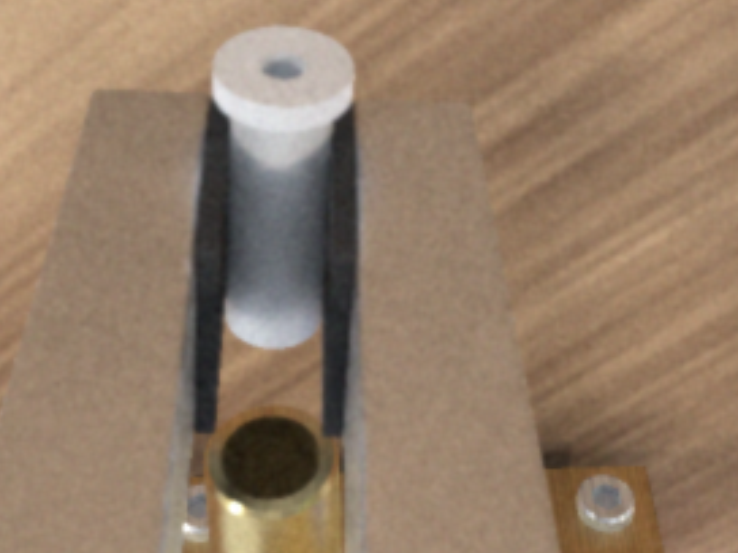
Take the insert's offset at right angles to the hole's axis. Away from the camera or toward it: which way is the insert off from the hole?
away

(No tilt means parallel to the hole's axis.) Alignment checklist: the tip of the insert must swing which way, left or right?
right

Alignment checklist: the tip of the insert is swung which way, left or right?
left

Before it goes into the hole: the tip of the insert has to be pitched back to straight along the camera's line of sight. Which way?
Away from the lens

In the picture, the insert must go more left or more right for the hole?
More left

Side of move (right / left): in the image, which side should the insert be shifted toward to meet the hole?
Left

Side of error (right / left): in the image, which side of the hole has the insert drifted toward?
Right
